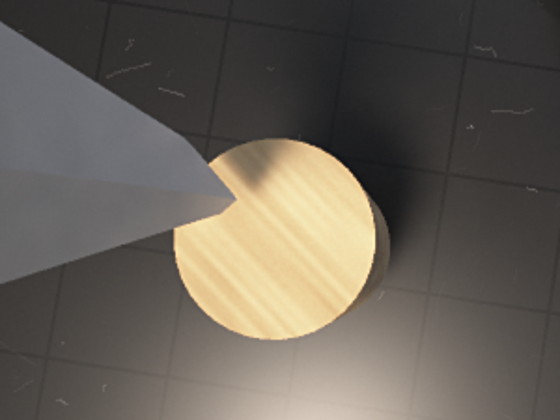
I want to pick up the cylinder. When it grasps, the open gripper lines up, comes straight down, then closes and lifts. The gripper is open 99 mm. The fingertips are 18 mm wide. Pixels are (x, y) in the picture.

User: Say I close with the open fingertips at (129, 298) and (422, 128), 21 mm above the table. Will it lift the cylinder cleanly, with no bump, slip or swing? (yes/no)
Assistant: yes
